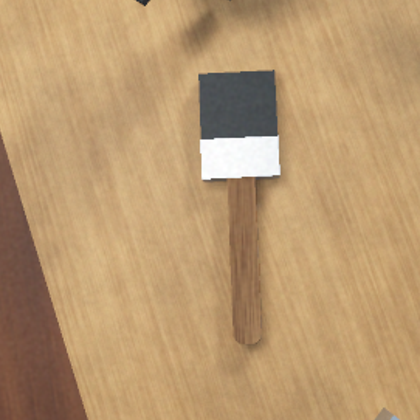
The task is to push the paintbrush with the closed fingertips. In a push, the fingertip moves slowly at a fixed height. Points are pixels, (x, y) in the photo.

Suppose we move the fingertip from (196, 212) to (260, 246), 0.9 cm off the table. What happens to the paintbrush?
It slides, and turns counterclockwise by about 20° (seen from above).
